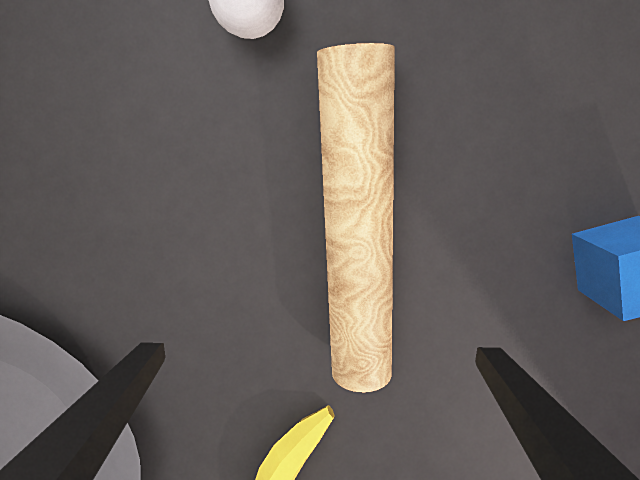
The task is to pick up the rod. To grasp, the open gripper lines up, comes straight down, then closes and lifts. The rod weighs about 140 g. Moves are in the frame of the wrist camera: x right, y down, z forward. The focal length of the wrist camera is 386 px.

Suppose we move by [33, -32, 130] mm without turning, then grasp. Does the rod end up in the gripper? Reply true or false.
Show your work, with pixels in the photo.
Open fingertips: [302, 238] and [444, 240]
Their height above the table: 12 mm
Way in: clear.
The fingers overlap it by 28 mm from their tips.
Width at the pads: 39 mm
Once gripped, the pads press on it head-on.
Weight: about 140 g
Center of mass: [358, 232], 7 mm horizontally from the middle of where it's gripped
The pads can hold that.
Answer: true

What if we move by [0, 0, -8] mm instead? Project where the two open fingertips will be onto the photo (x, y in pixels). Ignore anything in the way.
[152, 358] and [488, 363]

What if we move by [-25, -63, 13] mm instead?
[100, 139] and [378, 142]

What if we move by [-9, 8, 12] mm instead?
[150, 363] and [431, 367]
